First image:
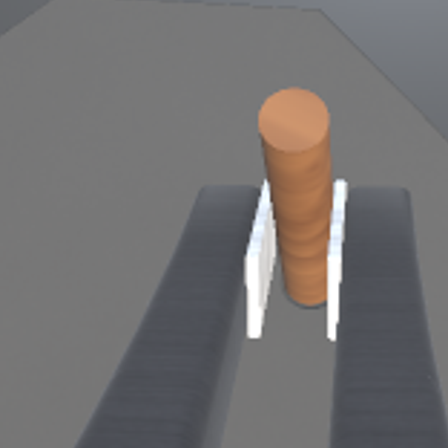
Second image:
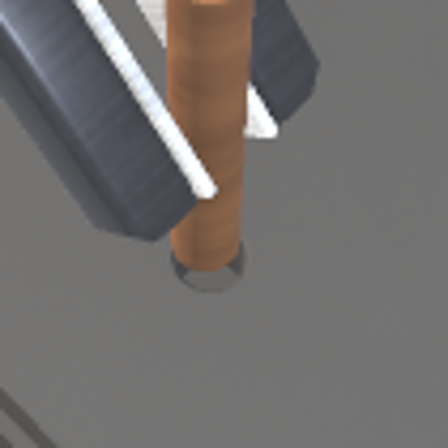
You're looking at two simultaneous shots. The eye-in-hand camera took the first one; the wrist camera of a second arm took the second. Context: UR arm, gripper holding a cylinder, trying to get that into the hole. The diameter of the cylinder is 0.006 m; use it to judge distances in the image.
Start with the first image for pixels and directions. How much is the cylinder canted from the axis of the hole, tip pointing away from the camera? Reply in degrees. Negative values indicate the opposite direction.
-1

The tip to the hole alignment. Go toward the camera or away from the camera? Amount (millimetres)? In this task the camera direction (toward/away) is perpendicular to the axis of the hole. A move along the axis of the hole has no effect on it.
0.7 mm away

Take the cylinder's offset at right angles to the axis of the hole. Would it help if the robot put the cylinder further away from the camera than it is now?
Yes

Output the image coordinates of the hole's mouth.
(311, 279)

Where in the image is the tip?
(310, 278)

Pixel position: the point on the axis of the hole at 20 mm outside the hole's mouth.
(303, 214)

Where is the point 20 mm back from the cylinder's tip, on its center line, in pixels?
(303, 209)

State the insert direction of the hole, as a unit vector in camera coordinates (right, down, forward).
[0.01, 0.54, 0.84]

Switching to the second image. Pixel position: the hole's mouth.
(211, 256)

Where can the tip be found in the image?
(205, 240)

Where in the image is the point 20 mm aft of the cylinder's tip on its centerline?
(207, 122)

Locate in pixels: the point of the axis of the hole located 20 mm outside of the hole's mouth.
(211, 137)

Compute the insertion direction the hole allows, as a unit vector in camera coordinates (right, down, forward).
[0.03, 0.42, 0.91]

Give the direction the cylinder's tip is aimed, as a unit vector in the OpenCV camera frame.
[0.02, 0.40, 0.92]

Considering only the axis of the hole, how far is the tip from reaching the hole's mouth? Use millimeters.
2.1 mm

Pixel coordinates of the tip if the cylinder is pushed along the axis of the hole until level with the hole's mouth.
(205, 251)

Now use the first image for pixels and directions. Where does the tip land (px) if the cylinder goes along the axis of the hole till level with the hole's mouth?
(311, 284)

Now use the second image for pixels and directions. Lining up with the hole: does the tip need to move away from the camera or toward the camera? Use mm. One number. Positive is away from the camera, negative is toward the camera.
-0.4
